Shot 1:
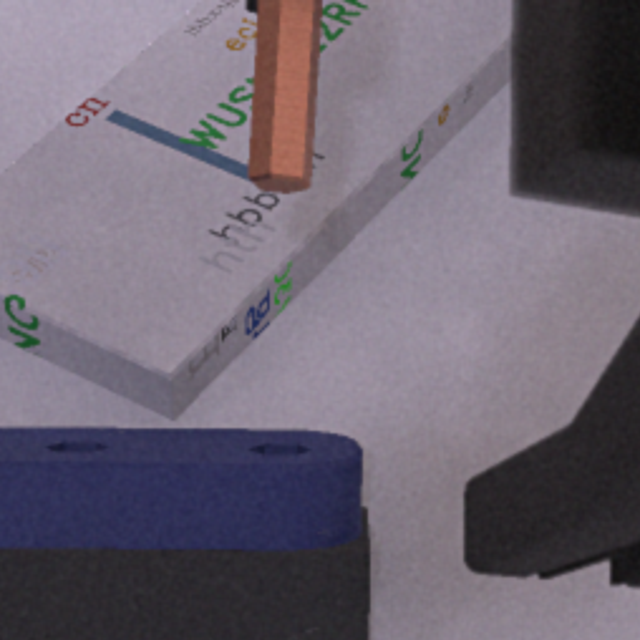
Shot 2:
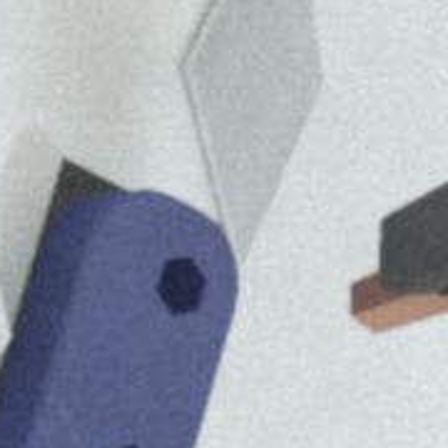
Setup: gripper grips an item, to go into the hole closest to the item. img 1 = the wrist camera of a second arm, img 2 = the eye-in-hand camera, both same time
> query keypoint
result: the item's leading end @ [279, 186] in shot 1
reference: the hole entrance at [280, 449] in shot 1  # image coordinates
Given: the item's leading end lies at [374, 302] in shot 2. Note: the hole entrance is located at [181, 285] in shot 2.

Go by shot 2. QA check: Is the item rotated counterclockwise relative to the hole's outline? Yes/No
Yes
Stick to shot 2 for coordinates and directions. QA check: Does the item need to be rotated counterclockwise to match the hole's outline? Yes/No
No
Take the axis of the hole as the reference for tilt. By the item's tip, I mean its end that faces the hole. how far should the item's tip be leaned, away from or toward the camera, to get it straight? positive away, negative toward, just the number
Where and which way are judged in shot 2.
-16°
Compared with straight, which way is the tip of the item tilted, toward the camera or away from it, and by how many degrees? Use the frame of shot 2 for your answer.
Away from the camera, 16°
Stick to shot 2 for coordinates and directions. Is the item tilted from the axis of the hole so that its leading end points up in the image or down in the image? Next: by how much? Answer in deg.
down, 9°
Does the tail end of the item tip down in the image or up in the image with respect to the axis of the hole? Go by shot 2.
up
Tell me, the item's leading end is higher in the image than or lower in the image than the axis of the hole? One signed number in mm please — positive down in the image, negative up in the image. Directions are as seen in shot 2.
2.2
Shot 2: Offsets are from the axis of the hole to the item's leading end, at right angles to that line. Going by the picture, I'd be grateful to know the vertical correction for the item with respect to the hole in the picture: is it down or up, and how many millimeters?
Up, 2.2 mm
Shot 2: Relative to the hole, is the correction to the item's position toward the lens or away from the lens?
Toward the lens
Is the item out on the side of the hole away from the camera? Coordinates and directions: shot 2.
Yes
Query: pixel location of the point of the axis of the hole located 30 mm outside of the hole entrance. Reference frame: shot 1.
[281, 237]
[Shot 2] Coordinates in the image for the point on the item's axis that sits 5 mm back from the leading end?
[390, 296]
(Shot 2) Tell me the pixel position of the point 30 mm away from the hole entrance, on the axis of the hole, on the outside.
[310, 286]
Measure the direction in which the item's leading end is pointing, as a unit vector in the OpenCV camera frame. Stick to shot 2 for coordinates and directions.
[-0.38, 0.01, 0.92]
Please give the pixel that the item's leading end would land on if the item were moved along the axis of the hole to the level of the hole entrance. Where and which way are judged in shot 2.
[209, 300]
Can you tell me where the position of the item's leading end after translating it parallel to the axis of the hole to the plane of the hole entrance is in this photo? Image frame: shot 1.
[278, 456]
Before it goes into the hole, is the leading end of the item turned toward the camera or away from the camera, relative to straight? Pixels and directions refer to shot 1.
toward
